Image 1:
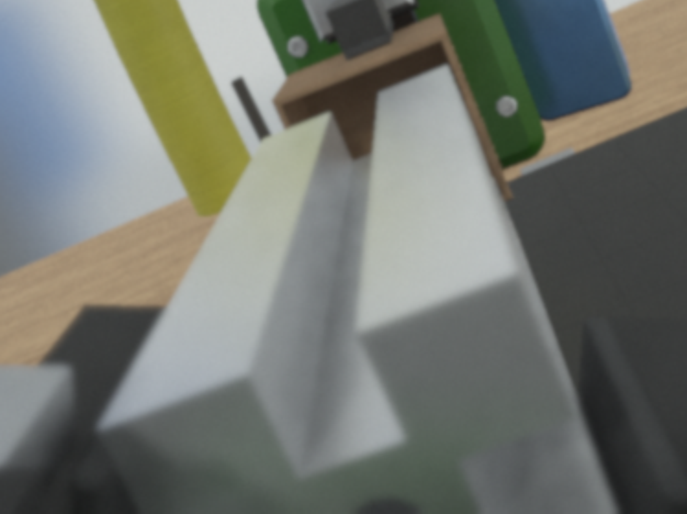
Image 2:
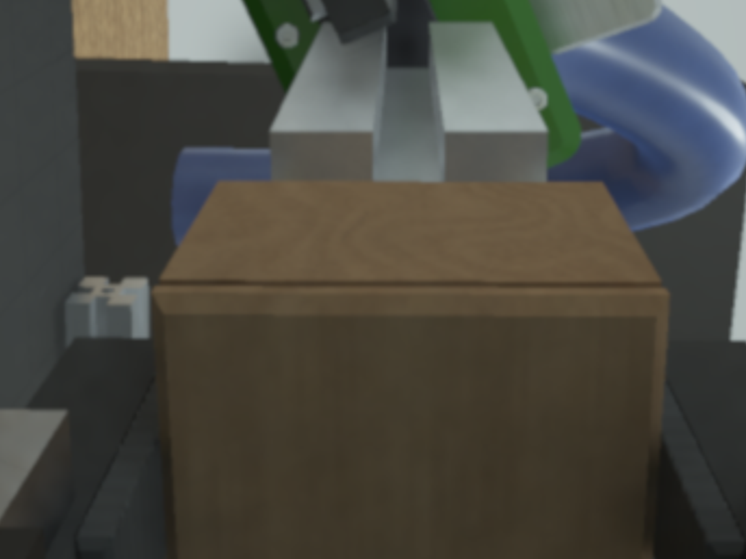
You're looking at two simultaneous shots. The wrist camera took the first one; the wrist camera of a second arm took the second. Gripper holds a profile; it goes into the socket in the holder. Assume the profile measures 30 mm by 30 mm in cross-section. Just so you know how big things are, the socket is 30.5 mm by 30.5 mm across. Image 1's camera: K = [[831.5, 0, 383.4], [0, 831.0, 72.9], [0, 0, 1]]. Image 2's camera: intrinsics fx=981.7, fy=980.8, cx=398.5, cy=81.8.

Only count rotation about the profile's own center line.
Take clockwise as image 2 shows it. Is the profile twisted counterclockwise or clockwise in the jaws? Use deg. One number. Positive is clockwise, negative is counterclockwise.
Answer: +24

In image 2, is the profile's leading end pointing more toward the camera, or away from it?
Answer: toward

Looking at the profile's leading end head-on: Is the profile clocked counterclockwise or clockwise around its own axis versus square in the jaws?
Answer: clockwise

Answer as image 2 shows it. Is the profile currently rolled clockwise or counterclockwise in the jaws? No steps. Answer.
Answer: clockwise

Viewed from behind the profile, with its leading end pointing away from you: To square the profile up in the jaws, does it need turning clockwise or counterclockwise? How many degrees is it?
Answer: clockwise, 24°
